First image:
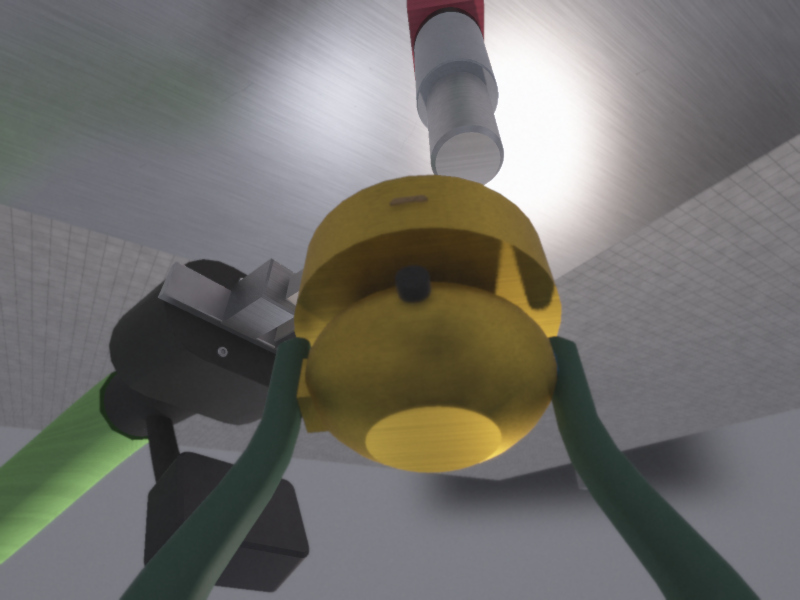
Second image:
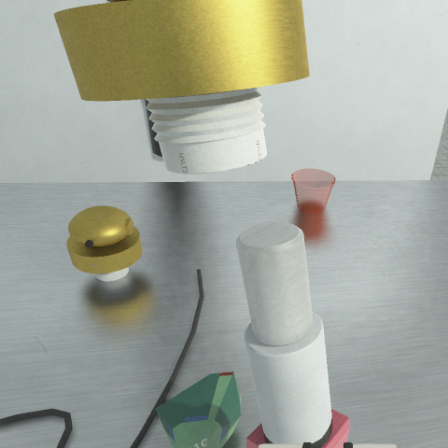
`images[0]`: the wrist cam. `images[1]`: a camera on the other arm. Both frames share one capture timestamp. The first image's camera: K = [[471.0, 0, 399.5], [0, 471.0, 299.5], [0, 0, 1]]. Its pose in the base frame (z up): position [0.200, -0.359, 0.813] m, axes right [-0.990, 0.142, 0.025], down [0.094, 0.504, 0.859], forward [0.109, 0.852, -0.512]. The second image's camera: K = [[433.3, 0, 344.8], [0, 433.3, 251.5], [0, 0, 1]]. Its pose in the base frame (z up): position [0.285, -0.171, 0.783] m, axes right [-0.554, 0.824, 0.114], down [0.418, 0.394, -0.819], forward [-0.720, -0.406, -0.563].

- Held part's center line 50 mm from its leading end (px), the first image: (429, 384)
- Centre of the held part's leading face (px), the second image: (217, 160)
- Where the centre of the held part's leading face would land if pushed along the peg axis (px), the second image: (235, 252)
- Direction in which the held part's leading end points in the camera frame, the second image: [0.08, 0.89, 0.44]
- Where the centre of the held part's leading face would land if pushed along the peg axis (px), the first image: (418, 168)
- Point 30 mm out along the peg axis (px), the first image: (478, 223)
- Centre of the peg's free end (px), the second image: (269, 233)
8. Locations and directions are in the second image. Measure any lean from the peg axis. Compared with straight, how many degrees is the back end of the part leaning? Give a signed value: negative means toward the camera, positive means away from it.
+2°
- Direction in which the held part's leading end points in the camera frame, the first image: [-0.01, -0.71, 0.70]
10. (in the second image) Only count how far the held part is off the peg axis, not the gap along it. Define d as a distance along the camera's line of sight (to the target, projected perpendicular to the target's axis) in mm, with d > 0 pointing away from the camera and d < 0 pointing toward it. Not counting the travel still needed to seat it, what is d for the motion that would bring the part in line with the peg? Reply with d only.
10
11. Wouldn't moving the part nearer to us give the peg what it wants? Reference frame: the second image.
No
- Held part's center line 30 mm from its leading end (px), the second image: (193, 41)
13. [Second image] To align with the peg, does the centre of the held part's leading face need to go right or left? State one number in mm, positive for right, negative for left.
12
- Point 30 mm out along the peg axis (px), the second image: (256, 145)
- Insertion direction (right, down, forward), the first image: [0.00, -0.74, 0.67]
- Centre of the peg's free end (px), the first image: (467, 162)
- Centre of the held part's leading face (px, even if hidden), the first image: (420, 228)
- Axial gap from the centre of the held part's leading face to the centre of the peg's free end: 29 mm
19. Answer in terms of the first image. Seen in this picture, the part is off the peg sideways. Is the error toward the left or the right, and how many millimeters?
Toward the left, 15 mm
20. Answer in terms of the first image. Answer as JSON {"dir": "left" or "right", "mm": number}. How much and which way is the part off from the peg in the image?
{"dir": "left", "mm": 15}
